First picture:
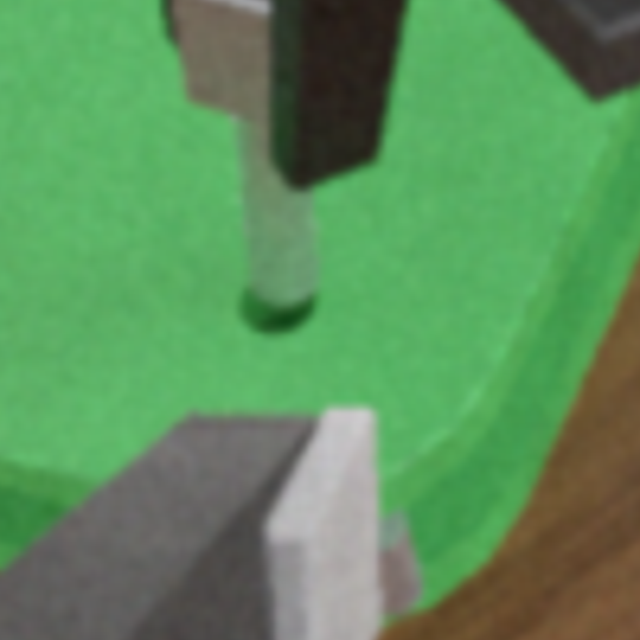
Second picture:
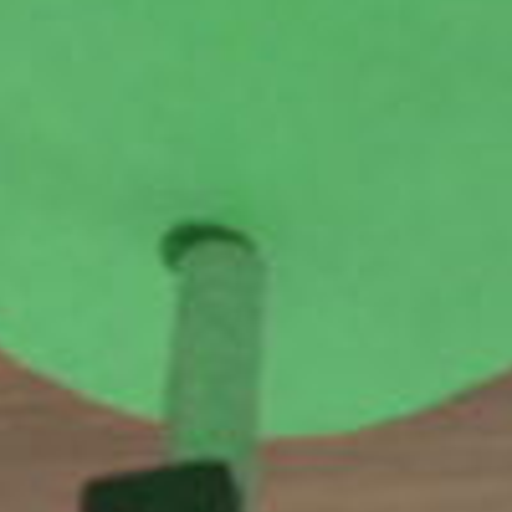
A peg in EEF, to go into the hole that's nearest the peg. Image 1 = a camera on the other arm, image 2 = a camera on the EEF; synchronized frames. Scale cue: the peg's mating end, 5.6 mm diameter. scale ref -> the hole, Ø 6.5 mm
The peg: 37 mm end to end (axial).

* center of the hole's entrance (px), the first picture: x=278, y=303
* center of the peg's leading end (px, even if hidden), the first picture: x=285, y=281
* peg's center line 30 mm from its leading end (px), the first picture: x=259, y=24
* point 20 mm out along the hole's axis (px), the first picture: x=233, y=151
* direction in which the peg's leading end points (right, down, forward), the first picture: [-0.08, 0.65, 0.76]
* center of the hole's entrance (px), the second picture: x=209, y=256
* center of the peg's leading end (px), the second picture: x=223, y=264
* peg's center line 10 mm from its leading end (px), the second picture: x=212, y=396
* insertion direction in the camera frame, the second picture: [0.22, -0.83, 0.50]
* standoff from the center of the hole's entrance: 1.2 mm
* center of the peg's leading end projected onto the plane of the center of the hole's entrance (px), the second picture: x=227, y=249
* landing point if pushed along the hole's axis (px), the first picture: x=288, y=290

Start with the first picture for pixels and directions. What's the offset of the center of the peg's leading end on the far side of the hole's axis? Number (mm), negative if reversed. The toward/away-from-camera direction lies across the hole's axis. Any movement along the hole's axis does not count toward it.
0.9

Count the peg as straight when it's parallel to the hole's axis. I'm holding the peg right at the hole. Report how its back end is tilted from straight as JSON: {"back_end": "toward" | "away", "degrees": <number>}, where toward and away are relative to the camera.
{"back_end": "away", "degrees": 2.0}

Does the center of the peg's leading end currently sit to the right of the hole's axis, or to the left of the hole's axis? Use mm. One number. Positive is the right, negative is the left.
1.1

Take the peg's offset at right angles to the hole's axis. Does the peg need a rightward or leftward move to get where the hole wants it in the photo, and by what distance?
Leftward, 1.1 mm

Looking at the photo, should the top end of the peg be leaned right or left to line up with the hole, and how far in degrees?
Left, 6.5°

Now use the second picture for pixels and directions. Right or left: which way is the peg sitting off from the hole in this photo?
right
